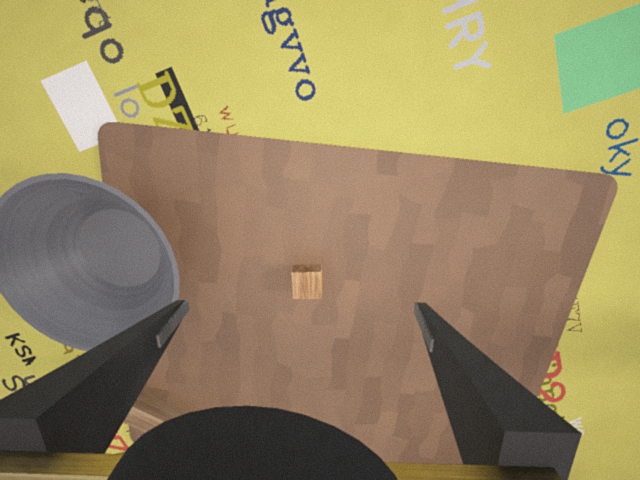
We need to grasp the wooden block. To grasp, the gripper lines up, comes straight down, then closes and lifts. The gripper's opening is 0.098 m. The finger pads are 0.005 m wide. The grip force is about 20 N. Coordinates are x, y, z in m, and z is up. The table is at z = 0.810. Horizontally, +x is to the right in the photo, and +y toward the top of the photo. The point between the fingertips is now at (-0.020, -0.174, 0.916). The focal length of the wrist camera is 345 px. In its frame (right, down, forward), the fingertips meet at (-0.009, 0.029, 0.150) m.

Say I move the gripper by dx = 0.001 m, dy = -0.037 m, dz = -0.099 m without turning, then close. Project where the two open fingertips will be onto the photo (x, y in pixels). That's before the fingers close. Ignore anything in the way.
(249, 282) and (381, 283)

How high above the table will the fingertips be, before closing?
0.008 m

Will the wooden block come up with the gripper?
Yes.

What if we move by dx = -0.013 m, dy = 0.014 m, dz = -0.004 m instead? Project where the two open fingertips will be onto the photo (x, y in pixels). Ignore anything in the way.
(159, 271) and (383, 273)

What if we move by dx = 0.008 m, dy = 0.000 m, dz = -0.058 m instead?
(240, 256) and (406, 257)
